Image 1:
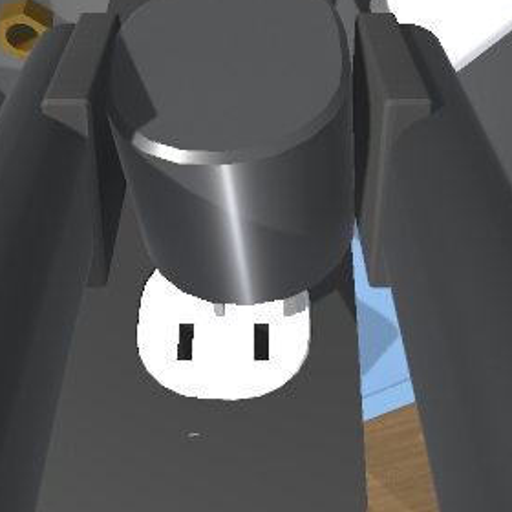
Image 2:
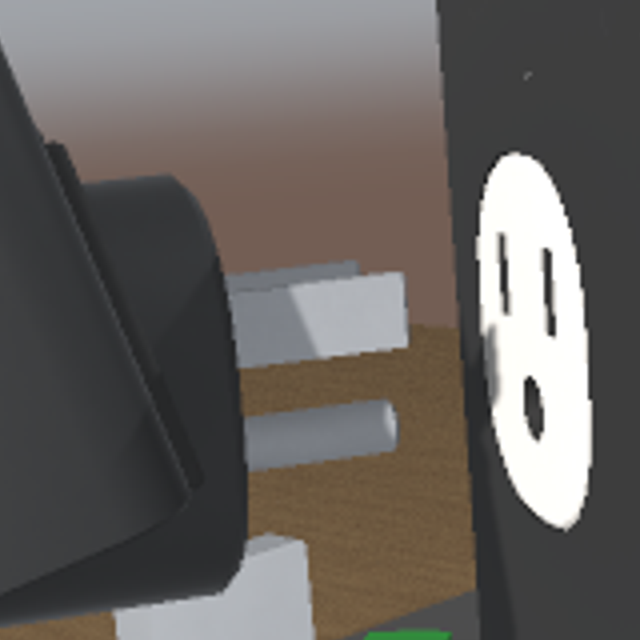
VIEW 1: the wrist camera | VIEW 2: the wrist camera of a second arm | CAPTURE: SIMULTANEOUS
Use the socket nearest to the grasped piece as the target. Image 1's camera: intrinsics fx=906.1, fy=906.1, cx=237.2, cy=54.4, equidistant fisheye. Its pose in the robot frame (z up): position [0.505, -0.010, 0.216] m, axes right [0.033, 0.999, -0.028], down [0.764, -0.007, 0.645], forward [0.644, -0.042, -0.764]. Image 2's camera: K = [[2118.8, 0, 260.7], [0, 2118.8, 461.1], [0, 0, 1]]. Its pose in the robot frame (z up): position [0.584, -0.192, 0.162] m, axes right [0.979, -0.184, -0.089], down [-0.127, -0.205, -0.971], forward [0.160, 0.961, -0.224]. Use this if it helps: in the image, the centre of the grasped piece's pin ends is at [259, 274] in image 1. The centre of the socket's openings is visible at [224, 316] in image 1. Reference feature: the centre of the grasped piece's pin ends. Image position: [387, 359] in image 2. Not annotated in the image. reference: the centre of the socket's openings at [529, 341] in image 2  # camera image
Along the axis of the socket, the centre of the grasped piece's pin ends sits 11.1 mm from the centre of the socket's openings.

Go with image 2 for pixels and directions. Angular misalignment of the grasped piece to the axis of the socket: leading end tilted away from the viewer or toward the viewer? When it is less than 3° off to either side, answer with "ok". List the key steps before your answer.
If it were straight, the grasped piece would be seen about 77° from end-on
It's seen about 73° from end-on
Its back end leans 77 - 73 = 4° toward the viewer, so its leading end points away from the viewer
Final answer: Away

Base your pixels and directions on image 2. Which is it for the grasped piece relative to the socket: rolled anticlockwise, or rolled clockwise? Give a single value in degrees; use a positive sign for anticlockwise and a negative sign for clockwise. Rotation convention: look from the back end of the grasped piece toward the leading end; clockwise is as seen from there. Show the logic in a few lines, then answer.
Across its leading end, its midline runs from [380, 266] to [395, 449]
Matched to the socket, that would run from [381, 267] to [394, 449]
So it's rolled about 2° anticlockwise
Final answer: 2

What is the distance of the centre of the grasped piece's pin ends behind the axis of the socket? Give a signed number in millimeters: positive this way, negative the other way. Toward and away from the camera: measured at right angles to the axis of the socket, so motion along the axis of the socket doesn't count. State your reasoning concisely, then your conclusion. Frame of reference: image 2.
Image 2: leading end at [387, 359], socket at [529, 341]
Image 1: leading end at [259, 274], socket at [224, 316]
Let g be the gap along the axis, d the offset away from image 2's camera, and s the offset downward in image 2
s ≈ 0.0 mm
In image 2 it looks 12.5 mm out along the axis: 0.96 g + 0.29 d = 12.5
In image 1 it looks 6.3 mm across the axis (right is positive): 1.0 d - 0.08 s = 6.3
Solving: g = 11.1 mm, d = 6.3 mm
Final answer: 6.3

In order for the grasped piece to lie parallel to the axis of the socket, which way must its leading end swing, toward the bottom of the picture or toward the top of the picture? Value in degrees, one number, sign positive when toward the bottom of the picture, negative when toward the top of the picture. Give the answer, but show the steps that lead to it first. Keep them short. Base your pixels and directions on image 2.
Leading end at [387, 359]
10 mm back along its center line: [279, 373]
If it were straight, that would be at [277, 372]
The difference has a component of 0.9 px toward the bottom of the picture
At about 11.46 px/mm, that's 0.9 / 11.46 = 0.1 mm
Its back end leans asin(0.1 / 10) = 1° that way, so its leading end points toward the top of the picture
Final answer: 1
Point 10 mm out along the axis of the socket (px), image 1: [221, 283]
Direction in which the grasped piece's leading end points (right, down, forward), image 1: [0.11, 0.76, 0.64]
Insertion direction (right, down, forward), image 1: [0.03, 0.76, 0.64]
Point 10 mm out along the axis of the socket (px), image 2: [416, 355]
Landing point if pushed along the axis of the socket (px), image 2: [508, 344]
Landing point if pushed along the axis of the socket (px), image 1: [260, 311]

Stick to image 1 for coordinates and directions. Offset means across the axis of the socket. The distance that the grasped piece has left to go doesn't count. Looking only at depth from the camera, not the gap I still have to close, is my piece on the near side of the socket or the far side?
It's on the far side.
